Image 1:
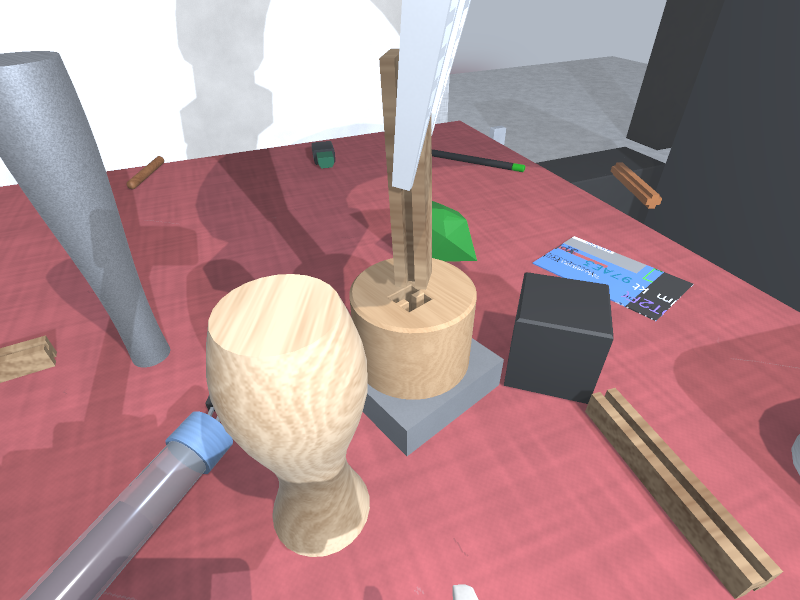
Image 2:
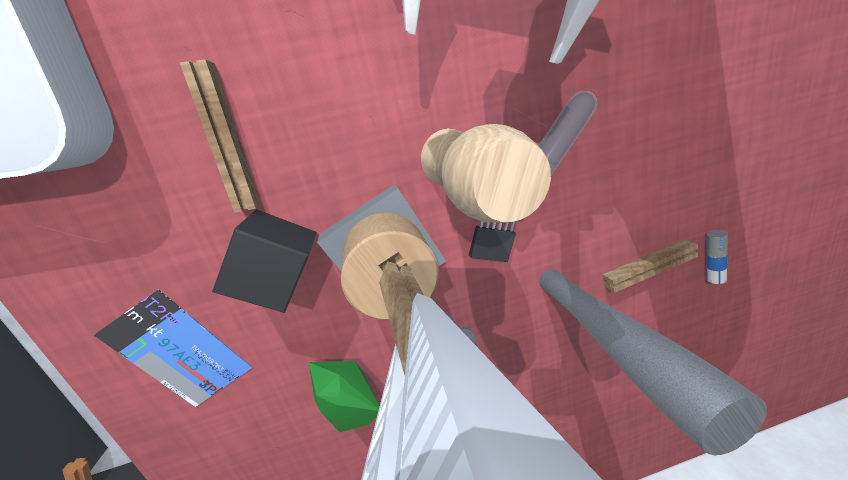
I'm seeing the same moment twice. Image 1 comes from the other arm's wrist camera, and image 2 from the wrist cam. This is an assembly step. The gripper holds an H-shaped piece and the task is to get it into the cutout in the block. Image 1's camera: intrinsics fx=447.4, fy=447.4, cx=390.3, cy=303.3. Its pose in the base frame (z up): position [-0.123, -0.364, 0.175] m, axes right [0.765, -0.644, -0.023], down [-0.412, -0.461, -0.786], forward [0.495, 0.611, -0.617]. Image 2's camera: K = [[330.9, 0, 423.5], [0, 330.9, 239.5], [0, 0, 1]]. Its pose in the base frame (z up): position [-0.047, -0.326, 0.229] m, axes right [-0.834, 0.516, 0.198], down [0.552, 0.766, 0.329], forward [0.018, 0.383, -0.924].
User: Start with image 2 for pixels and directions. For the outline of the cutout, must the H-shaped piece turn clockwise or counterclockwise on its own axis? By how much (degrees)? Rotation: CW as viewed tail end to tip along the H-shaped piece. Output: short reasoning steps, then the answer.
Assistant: Across its tip, its midline runs from (383, 272) to (405, 278)
Matched to the cutout, that would run from (387, 266) to (400, 283)
So it's rolled about 35° counterclockwise
Answer: clockwise, 35°

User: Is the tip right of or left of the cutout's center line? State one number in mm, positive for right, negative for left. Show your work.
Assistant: Tip at (394, 275), cutout at (395, 268)
Gap along the axis ≈ 9.9 mm
Pushed straight in, it lands at (392, 267)
Its miss has a component of 2.4 px left
Scale that way ≈ 1.79 px/mm
Offset = 2.4 / 1.79 = 1.3 mm
Answer: -1.3

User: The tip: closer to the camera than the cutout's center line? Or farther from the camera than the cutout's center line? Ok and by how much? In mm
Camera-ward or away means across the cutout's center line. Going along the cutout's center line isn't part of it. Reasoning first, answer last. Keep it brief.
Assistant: Image 2: tip at (394, 275), cutout at (395, 268)
Image 1: tip at (413, 278), cutout at (410, 297)
Let g be the gap along the axis, d the offset away from image 2's camera, and s the offset to the right in image 2
s ≈ -1.3 mm
In image 2 it looks 3.6 mm out along the axis: 0.42 g + 0.91 d + 0.01 s = 3.6
In image 1 it looks 7.8 mm out along the axis: 0.79 g + 0.56 d - 0.24 s = 7.8
Solving: g = 9.9 mm, d = -0.6 mm
Answer: closer, 0.6 mm

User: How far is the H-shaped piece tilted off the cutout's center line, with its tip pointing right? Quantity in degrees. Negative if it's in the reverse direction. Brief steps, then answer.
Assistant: Tip at (394, 275)
30 mm back along its center line: (404, 301)
If it were straight, that would be at (402, 303)
The difference has a component of 3.2 px right
At about 2.24 px/mm, that's 3.2 / 2.24 = 1.4 mm
Its tail end leans asin(1.4 / 30) = 3° that way, so its tip points left
Answer: -3
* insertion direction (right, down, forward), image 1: [0.02, 0.79, 0.62]
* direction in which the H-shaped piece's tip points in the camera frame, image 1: [0.06, 0.76, 0.64]
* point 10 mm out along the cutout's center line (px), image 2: (397, 275)
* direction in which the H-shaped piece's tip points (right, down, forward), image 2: [-0.24, -0.30, 0.92]
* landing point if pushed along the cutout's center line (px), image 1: (413, 297)
